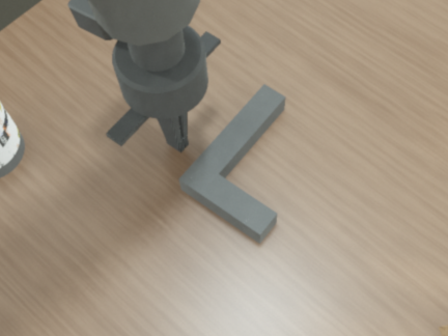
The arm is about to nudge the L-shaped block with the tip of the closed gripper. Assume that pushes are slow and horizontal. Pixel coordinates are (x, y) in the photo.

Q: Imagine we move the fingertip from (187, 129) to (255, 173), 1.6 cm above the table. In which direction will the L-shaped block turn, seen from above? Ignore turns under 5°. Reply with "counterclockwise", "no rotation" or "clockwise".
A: no rotation
